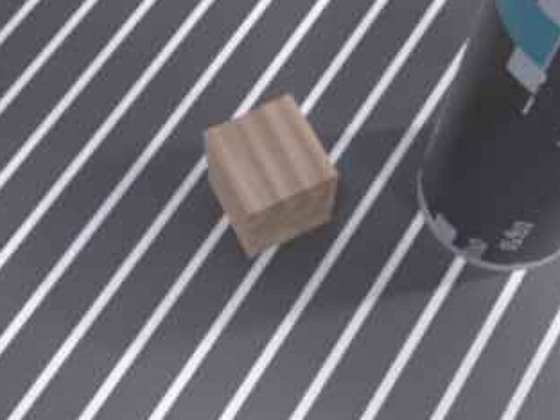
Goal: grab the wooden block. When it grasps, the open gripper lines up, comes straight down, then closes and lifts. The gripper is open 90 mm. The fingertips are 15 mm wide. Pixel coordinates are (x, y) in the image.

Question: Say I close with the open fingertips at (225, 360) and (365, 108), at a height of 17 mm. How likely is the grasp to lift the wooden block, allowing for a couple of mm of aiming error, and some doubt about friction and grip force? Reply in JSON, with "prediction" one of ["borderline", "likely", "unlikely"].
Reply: {"prediction": "unlikely"}
